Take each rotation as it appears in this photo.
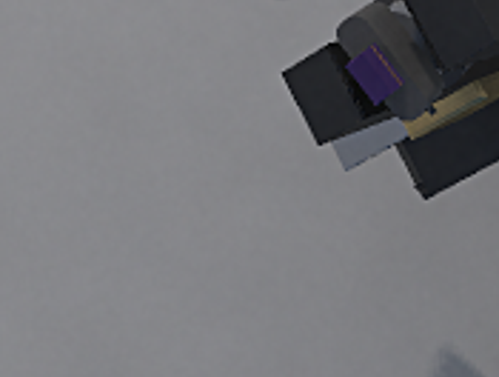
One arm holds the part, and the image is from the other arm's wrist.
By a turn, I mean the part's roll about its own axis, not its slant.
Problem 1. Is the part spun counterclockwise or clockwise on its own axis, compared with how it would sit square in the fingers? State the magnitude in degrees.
Counterclockwise, 6°
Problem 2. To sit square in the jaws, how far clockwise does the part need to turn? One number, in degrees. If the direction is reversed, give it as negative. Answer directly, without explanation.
+6
